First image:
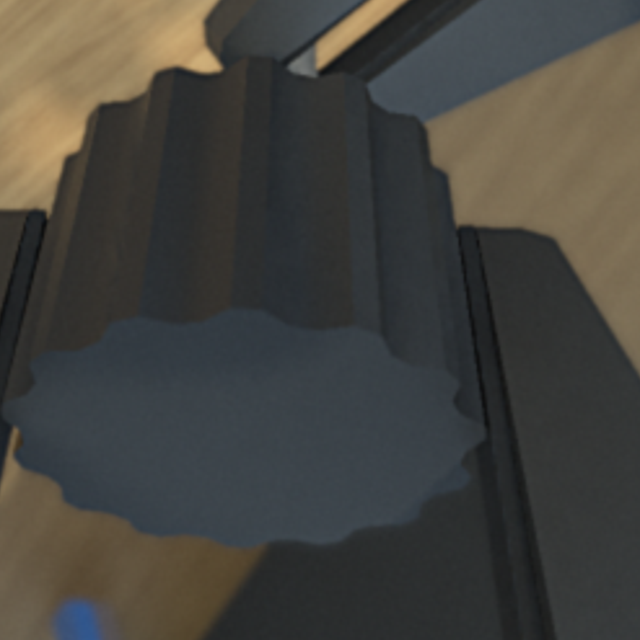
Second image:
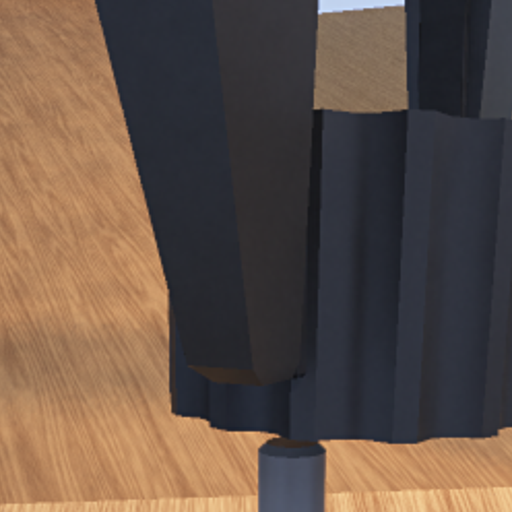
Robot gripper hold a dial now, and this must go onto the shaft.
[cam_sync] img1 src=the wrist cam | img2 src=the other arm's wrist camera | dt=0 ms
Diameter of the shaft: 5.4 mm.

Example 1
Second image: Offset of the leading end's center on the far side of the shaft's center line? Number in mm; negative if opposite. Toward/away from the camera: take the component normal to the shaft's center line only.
0.4
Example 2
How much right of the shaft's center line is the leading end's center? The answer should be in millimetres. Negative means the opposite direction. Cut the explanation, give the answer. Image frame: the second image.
4.5
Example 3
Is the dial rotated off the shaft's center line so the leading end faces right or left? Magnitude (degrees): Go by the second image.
Left, 1°
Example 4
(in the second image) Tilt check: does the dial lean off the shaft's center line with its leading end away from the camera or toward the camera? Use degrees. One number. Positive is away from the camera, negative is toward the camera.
0
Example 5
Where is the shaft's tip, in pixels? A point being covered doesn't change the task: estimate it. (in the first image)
(285, 204)
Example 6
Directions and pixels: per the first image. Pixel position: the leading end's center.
(254, 200)
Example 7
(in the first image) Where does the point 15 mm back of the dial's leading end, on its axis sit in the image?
(245, 385)
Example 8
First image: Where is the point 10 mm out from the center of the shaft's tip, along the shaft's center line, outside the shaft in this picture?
(284, 313)
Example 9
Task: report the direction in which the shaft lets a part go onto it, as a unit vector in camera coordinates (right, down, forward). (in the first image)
[0.03, -0.68, 0.74]
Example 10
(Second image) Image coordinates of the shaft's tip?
(292, 441)
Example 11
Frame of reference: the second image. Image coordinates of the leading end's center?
(349, 404)
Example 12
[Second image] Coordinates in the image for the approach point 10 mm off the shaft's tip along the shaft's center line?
(292, 313)
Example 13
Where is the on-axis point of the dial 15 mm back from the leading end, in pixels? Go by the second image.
(357, 205)
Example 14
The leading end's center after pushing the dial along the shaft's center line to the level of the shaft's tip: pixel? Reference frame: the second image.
(349, 441)
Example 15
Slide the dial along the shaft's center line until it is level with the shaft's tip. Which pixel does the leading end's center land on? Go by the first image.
(256, 170)
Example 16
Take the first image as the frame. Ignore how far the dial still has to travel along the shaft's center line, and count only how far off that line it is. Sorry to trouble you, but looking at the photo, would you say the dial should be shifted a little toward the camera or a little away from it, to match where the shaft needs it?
away
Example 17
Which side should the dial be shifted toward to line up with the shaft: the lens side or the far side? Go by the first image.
the far side
